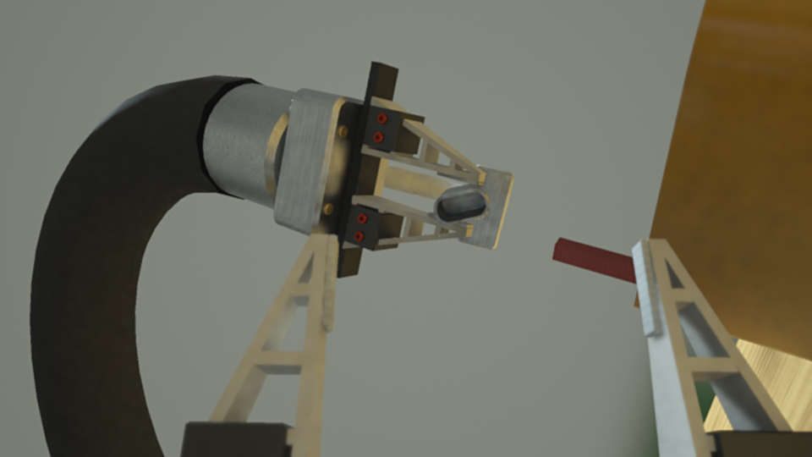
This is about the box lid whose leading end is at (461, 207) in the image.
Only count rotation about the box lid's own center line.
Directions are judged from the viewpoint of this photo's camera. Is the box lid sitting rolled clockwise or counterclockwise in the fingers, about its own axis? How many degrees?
26 degrees counterclockwise
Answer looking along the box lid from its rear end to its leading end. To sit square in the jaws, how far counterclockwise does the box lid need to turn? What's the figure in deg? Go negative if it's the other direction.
26
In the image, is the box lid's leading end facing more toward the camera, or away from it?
Toward
